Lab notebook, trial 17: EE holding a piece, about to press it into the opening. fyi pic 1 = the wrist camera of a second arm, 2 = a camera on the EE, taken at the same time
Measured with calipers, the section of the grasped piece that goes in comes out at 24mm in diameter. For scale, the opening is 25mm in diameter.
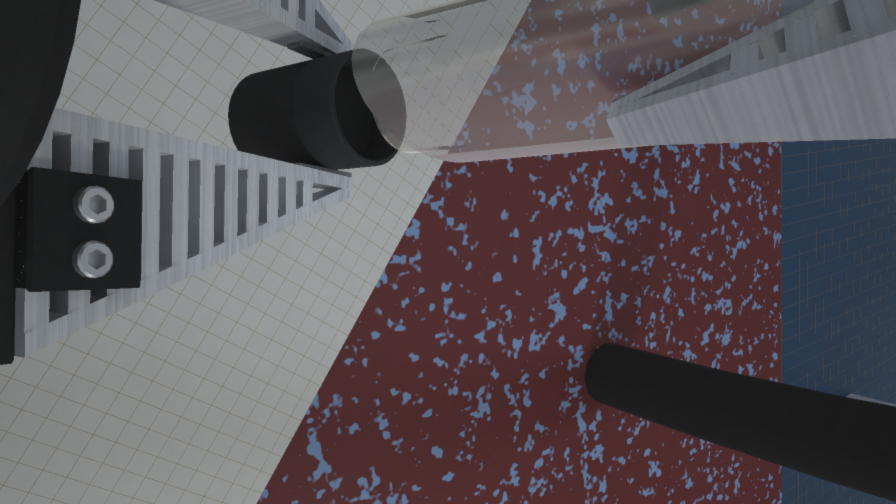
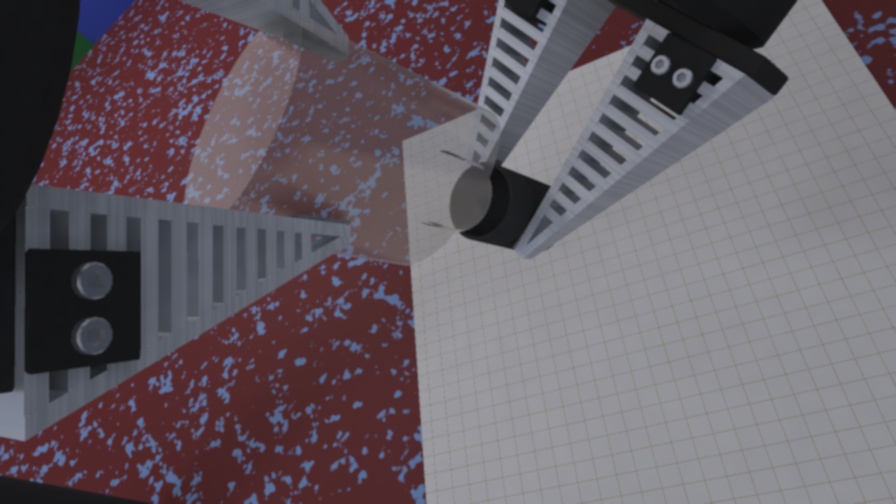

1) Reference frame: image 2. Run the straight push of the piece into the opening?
Yes. It's lined up and straight, so guide it straight in.
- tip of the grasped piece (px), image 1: (402, 101)
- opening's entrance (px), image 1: (372, 107)
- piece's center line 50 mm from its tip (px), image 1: (615, 66)
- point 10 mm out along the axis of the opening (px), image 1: (405, 102)
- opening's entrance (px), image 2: (479, 200)
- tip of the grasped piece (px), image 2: (463, 196)
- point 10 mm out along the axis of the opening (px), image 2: (461, 195)
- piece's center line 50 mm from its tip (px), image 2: (349, 160)
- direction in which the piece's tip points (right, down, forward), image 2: [0.64, 0.13, 0.76]
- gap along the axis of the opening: 9.0 mm
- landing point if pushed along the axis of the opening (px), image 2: (480, 201)
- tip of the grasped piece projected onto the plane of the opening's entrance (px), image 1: (372, 106)
